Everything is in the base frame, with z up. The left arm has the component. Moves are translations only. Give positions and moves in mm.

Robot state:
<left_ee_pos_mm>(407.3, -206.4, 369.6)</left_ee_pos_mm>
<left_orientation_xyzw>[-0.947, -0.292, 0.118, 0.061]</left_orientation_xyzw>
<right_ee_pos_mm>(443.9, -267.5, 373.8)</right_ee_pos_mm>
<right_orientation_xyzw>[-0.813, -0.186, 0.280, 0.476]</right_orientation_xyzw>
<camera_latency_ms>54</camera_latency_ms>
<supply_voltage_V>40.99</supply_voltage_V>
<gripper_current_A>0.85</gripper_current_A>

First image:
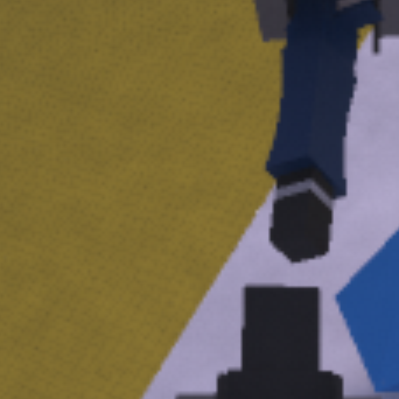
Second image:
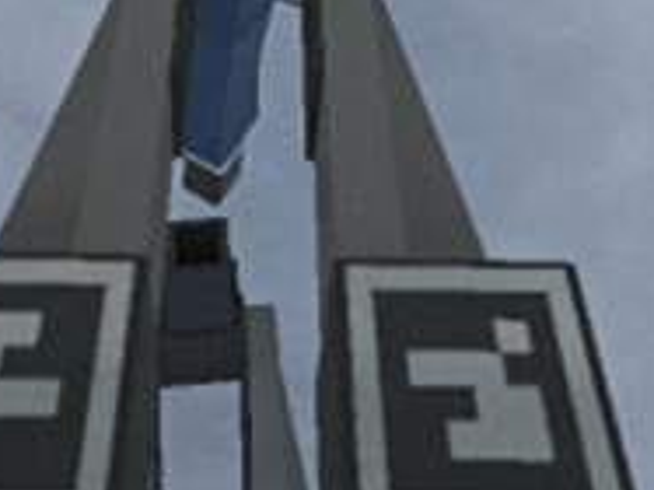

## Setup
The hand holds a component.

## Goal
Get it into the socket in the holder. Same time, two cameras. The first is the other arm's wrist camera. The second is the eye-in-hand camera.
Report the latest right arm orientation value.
[-0.813, -0.186, 0.280, 0.476]
